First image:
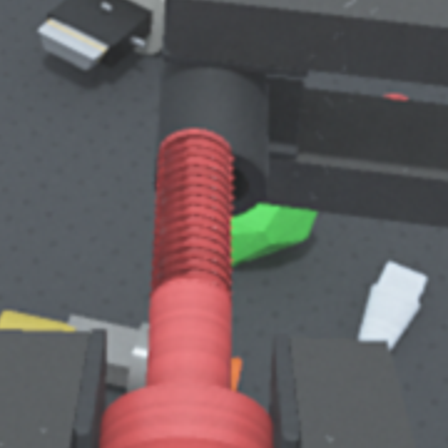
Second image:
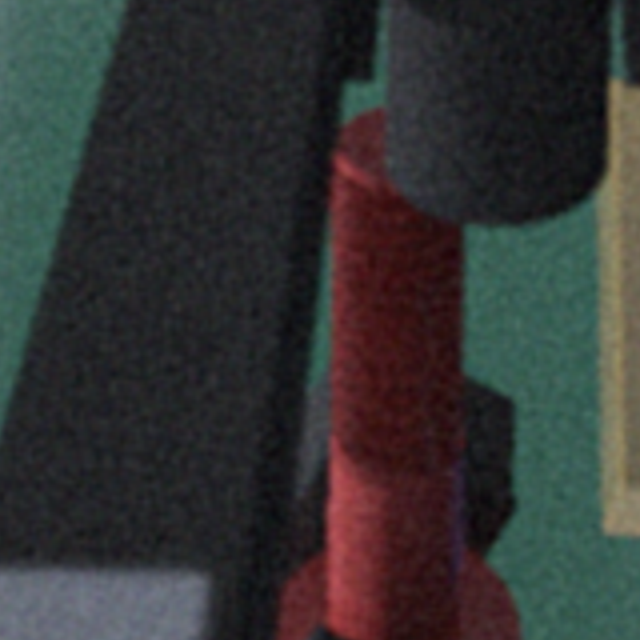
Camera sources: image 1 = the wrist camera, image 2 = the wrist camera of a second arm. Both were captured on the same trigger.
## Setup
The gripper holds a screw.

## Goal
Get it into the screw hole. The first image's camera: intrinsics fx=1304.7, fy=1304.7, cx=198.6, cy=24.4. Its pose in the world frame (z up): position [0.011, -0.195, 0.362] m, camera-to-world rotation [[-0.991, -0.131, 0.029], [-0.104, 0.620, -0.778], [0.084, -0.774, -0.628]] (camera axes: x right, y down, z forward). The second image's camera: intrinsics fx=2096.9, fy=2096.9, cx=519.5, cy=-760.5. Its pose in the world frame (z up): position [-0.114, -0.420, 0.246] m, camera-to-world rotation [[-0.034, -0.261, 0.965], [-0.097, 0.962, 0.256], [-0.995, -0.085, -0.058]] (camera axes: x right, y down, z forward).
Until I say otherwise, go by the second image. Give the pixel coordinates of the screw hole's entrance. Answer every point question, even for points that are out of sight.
(497, 160)

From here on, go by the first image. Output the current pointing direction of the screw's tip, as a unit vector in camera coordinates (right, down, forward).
[0.02, -0.69, 0.73]

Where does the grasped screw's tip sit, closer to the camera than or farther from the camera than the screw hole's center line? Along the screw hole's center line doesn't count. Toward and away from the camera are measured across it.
Closer

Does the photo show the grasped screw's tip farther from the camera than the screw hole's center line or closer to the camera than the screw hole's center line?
Closer

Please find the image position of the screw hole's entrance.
(211, 186)

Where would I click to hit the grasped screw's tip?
(195, 152)

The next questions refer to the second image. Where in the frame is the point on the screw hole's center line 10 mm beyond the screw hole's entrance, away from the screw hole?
(495, 288)

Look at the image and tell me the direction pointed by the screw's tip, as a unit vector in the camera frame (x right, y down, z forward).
[0.02, -0.98, -0.17]

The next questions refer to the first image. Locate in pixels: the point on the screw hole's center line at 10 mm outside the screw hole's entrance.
(210, 245)

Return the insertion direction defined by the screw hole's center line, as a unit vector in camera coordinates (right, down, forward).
[0.02, -0.69, 0.73]

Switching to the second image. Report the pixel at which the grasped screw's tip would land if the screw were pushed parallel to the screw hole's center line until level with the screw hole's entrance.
(400, 138)

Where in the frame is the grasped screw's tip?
(400, 140)

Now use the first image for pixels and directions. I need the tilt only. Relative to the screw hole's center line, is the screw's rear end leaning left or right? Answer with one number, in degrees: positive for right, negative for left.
0

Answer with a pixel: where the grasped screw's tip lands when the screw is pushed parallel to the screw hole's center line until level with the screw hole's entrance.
(195, 151)

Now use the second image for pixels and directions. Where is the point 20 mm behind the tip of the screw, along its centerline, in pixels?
(397, 389)

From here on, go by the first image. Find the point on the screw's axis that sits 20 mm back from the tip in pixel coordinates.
(191, 277)

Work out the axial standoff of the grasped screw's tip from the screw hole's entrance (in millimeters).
0.2
